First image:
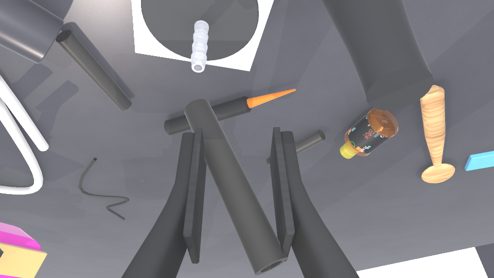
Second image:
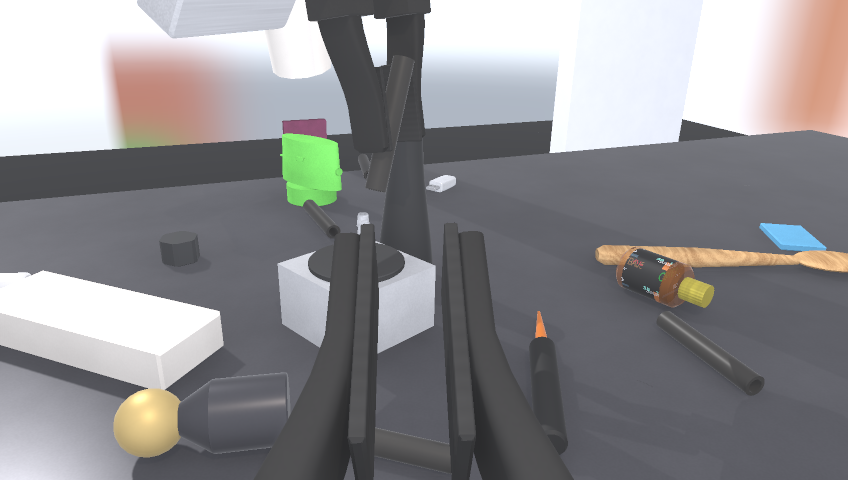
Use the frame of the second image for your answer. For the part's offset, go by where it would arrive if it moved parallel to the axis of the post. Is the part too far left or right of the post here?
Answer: right
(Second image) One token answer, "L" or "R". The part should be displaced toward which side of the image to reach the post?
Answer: L
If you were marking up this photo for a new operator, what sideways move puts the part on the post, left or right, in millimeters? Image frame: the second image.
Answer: Left, 5 mm
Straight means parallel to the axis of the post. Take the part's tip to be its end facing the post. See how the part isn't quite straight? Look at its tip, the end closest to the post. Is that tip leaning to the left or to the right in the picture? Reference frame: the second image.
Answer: Left
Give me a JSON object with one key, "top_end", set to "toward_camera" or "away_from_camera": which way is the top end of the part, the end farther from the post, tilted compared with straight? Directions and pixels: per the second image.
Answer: {"top_end": "away_from_camera"}
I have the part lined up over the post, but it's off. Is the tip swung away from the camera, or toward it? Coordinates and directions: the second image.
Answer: Toward the camera.
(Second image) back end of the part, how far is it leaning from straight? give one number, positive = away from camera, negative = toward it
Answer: +19°
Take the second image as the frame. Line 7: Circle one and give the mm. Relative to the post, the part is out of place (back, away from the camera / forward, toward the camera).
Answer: Forward, toward the camera, 4 mm
